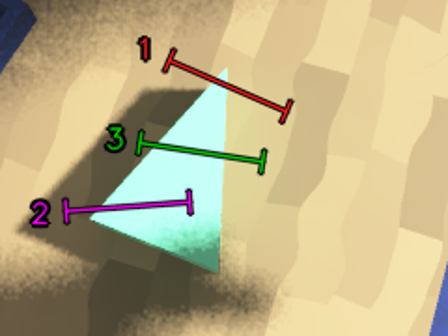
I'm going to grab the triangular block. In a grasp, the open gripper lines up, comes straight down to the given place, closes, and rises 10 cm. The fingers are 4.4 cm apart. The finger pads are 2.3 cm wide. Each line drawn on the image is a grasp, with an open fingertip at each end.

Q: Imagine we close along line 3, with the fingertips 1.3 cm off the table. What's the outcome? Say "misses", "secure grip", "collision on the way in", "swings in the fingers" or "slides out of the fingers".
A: secure grip
